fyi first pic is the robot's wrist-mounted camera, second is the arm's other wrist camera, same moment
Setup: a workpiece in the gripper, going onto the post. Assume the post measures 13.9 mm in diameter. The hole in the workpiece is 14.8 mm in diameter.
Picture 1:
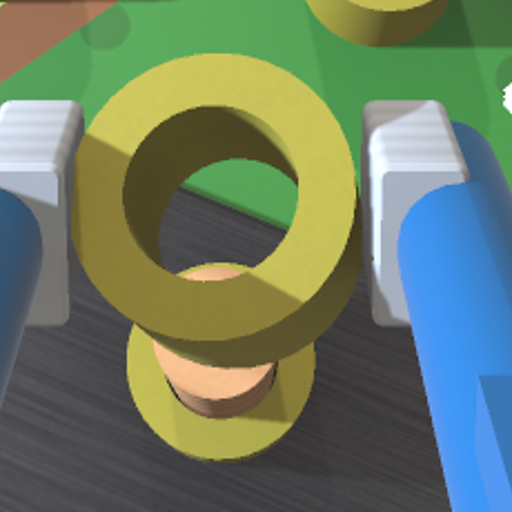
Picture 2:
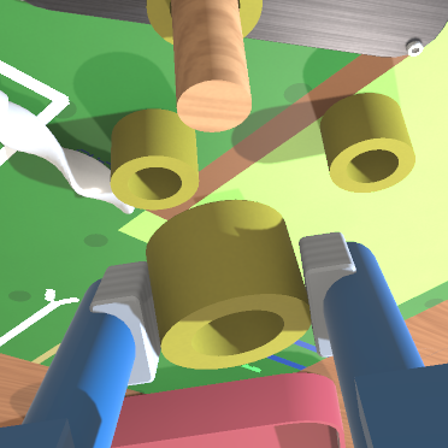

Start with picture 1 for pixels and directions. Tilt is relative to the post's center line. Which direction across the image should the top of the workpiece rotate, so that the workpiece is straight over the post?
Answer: Right

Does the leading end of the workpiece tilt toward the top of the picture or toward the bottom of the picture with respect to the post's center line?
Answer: Down

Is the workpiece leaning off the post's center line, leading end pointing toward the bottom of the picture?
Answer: Yes

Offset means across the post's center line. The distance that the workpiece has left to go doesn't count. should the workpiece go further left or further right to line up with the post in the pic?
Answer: further left

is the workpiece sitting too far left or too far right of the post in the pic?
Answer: too far right

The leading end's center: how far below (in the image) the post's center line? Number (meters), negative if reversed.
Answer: -0.0059

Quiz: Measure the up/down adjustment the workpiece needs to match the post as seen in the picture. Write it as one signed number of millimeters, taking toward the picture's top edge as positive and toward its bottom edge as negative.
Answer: -5.9 mm

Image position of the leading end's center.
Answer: (236, 235)

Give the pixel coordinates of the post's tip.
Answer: (216, 332)

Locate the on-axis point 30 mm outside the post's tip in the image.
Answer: (209, 292)

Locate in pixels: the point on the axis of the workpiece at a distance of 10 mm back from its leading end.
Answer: (222, 211)

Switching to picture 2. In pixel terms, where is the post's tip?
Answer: (214, 107)

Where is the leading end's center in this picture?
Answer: (216, 241)

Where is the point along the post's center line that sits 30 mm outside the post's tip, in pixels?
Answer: (227, 243)

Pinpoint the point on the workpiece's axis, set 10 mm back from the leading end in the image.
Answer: (228, 293)

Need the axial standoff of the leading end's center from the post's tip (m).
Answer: 0.0254

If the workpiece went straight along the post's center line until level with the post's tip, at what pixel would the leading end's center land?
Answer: (206, 129)

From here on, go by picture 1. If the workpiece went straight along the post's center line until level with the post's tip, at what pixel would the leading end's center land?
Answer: (238, 277)
